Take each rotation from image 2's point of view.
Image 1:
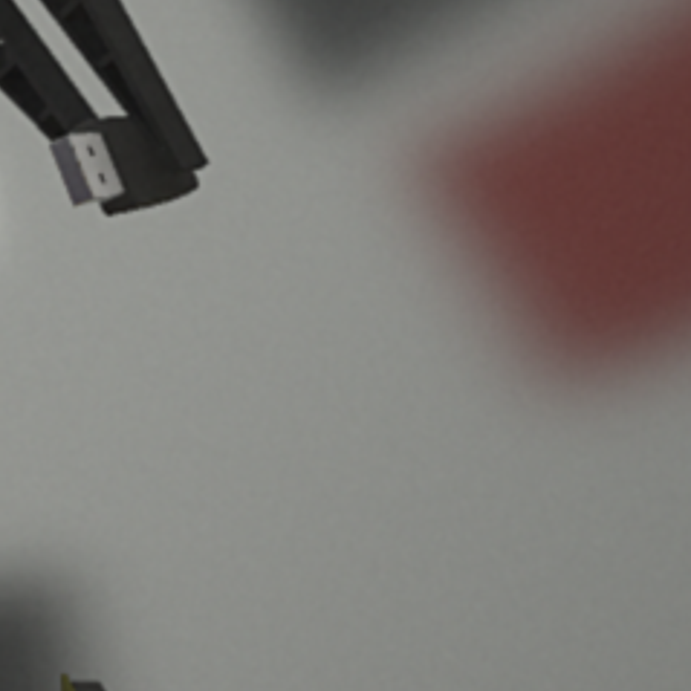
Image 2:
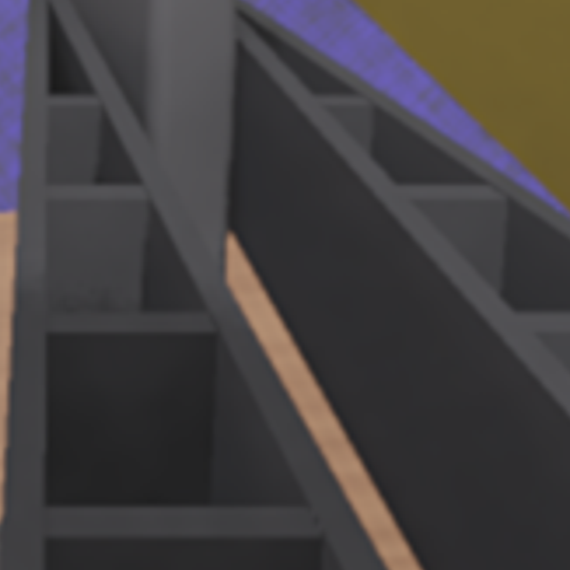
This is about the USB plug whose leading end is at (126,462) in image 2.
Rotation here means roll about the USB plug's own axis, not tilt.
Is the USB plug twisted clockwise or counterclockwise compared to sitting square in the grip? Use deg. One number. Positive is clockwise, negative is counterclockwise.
-14.2
